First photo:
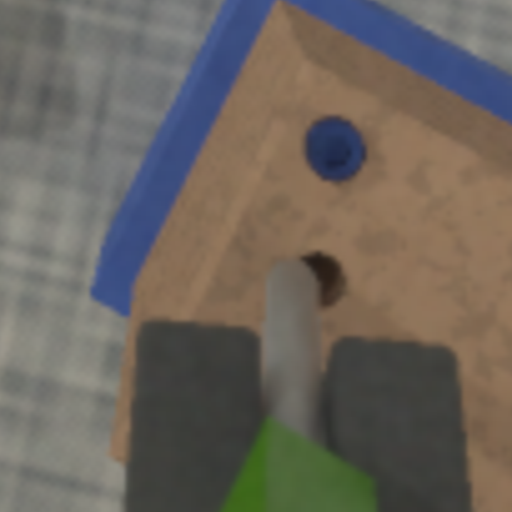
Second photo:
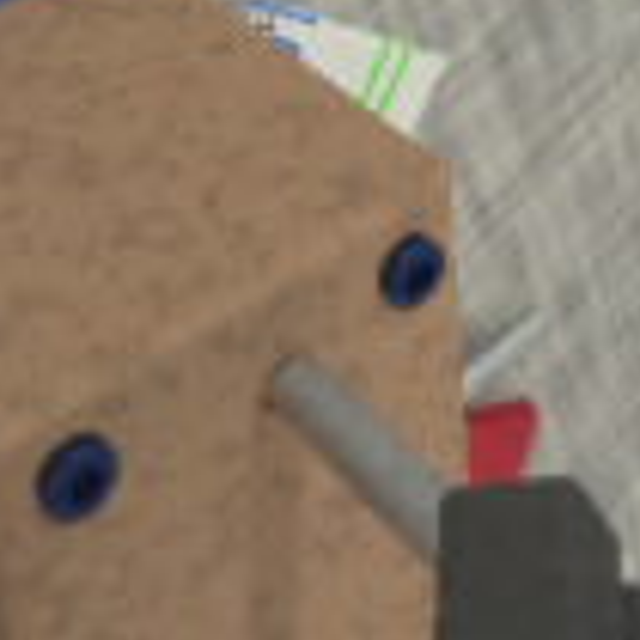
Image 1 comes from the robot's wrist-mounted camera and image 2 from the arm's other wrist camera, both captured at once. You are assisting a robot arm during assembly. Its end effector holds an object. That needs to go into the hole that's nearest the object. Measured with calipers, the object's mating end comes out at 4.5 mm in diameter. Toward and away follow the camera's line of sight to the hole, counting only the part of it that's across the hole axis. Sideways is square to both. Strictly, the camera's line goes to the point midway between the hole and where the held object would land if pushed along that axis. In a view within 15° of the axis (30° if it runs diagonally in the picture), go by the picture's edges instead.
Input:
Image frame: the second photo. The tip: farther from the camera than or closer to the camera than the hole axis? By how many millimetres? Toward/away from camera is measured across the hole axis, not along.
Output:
2.4 mm closer

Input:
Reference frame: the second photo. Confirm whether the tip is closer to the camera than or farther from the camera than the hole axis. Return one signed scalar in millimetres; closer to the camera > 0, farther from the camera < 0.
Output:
2.4
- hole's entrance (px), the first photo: (318, 280)
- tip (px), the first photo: (292, 286)
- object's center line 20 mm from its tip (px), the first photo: (293, 381)
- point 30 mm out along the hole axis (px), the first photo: (356, 433)
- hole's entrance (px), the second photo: (290, 383)
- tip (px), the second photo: (295, 383)
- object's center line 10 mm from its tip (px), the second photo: (381, 468)
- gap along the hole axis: 2.2 mm
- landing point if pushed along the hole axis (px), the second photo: (276, 365)
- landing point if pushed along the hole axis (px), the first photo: (290, 277)

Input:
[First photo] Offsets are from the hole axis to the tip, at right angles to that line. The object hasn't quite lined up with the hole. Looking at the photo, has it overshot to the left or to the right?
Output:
It has overshot to the left.
